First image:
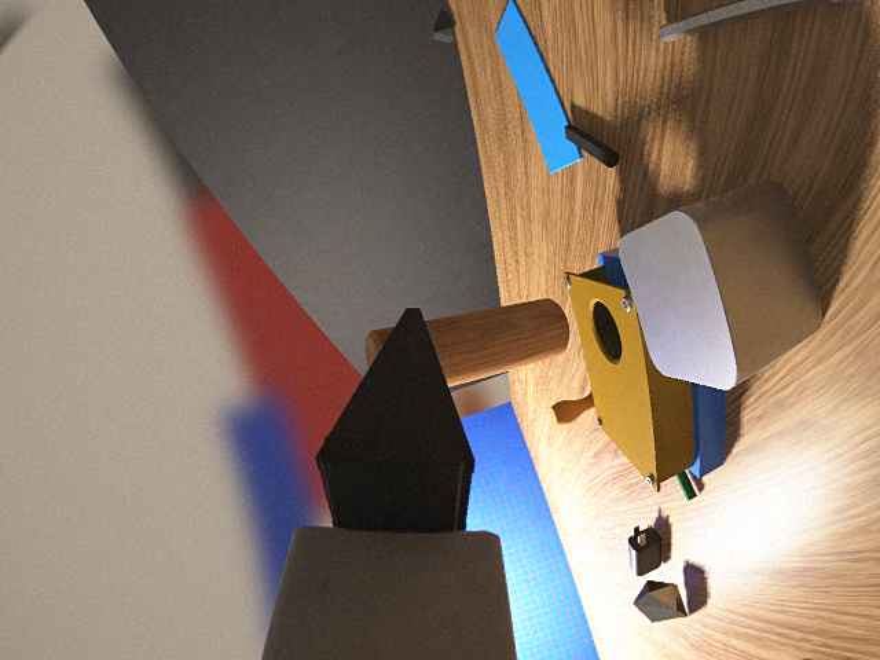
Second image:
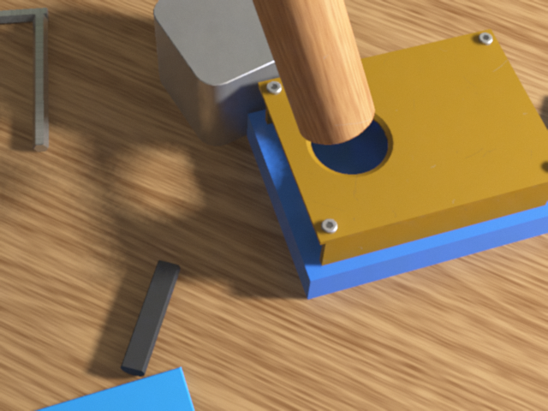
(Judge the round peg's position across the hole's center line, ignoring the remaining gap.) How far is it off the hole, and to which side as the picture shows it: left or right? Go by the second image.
6.2 mm to the left
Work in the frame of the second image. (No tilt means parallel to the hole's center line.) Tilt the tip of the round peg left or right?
Left
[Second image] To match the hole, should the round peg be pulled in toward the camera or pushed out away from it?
Pushed out
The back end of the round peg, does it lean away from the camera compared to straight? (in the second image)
Yes
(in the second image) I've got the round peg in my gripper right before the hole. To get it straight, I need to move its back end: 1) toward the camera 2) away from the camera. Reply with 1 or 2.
1
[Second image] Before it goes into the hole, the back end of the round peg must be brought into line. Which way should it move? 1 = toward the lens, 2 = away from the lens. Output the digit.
1
